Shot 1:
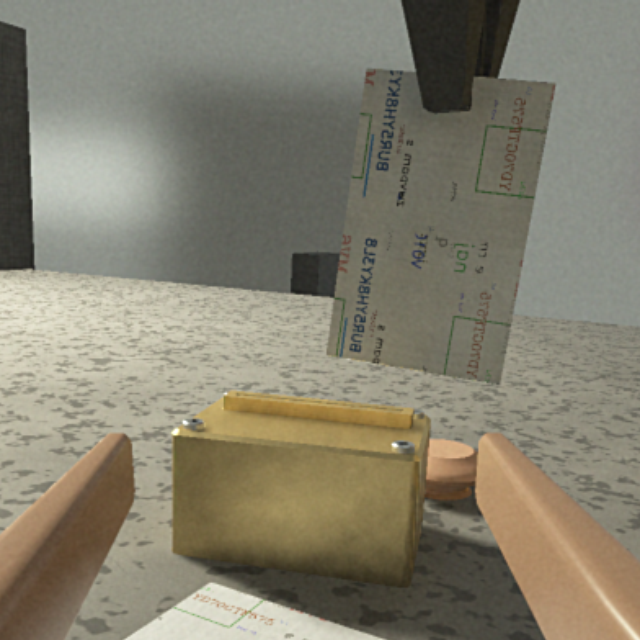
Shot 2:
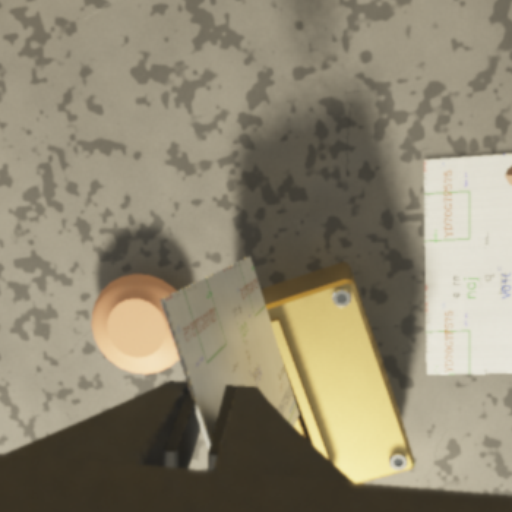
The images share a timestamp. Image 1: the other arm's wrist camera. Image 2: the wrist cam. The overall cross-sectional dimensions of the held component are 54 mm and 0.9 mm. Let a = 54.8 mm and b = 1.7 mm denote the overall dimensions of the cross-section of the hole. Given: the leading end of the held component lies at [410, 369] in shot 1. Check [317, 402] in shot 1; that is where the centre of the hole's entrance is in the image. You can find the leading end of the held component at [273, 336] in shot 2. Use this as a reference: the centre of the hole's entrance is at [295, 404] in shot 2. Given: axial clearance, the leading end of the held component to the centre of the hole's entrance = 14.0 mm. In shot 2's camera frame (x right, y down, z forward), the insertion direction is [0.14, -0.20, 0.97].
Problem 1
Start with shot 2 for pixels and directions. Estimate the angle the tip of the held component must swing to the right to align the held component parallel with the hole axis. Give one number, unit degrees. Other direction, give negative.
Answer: -5.3

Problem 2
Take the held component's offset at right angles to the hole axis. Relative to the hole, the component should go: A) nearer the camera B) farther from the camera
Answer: B

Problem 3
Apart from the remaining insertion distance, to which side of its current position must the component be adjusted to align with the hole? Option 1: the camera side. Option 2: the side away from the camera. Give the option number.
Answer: 2

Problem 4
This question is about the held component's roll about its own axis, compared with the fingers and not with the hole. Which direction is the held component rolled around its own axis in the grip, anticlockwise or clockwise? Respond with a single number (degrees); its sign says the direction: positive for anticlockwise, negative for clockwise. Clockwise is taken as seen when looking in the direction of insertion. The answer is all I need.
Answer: 20.6

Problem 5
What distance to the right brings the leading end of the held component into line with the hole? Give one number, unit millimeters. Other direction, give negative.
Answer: 11.5

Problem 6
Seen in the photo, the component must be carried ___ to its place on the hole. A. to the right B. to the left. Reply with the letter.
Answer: A

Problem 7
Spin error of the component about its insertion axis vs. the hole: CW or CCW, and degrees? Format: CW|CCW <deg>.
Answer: CW 2.0

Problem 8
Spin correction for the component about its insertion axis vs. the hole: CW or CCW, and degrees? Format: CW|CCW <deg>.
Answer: CCW 2.0

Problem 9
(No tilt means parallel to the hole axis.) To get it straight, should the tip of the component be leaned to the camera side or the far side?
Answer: Lean it 2.1° to the camera side.

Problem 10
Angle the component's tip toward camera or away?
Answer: toward
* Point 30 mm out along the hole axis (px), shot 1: [322, 309]
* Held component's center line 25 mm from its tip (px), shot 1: [424, 288]
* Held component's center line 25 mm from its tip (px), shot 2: [259, 354]
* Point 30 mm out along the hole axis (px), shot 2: [291, 440]
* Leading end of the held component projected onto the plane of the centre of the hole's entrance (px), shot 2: [276, 325]
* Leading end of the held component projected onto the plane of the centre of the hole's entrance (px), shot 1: [407, 413]
